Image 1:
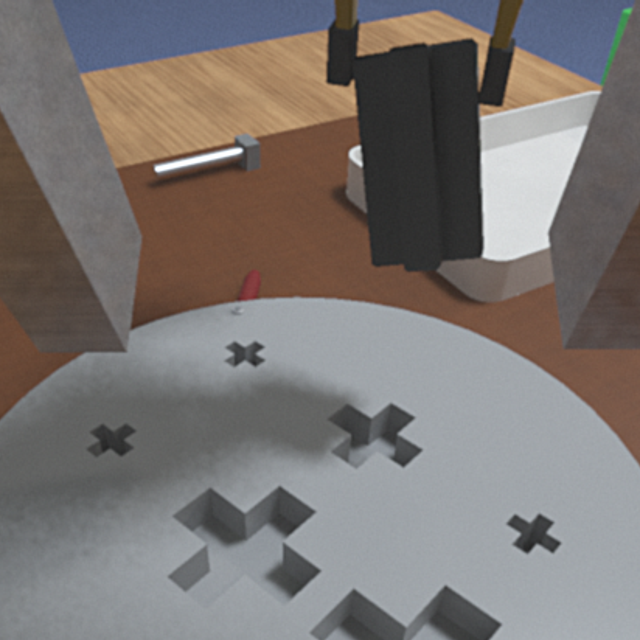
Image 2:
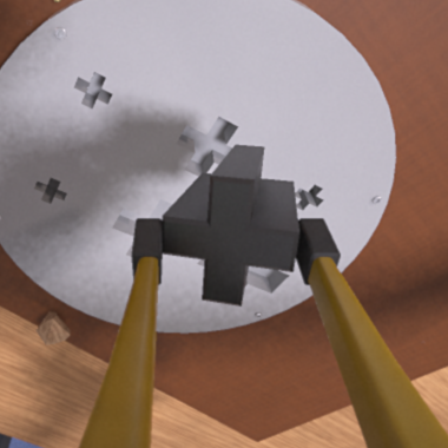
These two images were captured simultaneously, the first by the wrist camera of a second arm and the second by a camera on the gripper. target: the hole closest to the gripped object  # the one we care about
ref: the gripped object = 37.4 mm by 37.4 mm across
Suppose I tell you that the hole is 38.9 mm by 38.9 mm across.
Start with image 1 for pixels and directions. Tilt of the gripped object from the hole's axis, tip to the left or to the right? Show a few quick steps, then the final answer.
Tip at x=428, y=260
50 mm back along its center line: x=417, y=98
If it were straight, that would be at x=453, y=109
The difference has a component of 37.1 px to the left
At about 3.31 px/mm, that's 37.1 / 3.31 = 11.2 mm
Its back end leans asin(11.2 / 50) = 13° that way, so its tip points to the right
Final answer: Right
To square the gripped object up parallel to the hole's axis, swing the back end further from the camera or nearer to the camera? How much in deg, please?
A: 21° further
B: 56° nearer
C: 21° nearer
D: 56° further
C
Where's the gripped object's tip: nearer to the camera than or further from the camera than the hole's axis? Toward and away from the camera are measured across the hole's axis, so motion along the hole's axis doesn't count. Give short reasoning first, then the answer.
Image 1: tip at x=428, y=260, hole at x=374, y=434
Image 2: tip at x=245, y=190, hole at x=210, y=149
Let g be the gap along the axis, d the offset away from image 1's camera, and s the offset to the right in image 1
s ≈ 10.0 mm
In image 1 it looks 61.6 mm out along the axis: 0.71 g + 0.7 d - 0.02 s = 61.6
In image 2 it looks 19.0 mm out along the axis: 0.48 g - 0.87 d + 0.11 s = 19.0
Solving: g = 69.5 mm, d = 17.8 mm
Final answer: Further
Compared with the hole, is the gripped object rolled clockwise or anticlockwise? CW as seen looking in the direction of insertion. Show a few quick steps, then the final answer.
Across its tip, its midline runs from x=378, y=264 to x=480, y=255
Matched to the hole, that would run from x=387, y=259 to x=472, y=261
So it's rolled about 28° anticlockwise
Final answer: Anticlockwise
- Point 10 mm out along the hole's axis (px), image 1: x=376, y=416
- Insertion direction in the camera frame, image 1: [-0.05, 0.67, 0.74]
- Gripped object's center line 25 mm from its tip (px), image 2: x=239, y=206
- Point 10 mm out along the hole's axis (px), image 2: x=211, y=157
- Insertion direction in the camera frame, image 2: [0.00, -0.61, 0.79]
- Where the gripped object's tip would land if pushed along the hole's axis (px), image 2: x=228, y=119
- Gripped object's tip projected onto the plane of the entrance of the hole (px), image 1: x=403, y=408
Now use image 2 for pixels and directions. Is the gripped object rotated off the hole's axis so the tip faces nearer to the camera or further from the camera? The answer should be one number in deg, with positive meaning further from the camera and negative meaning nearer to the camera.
22
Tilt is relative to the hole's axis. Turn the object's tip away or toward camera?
toward
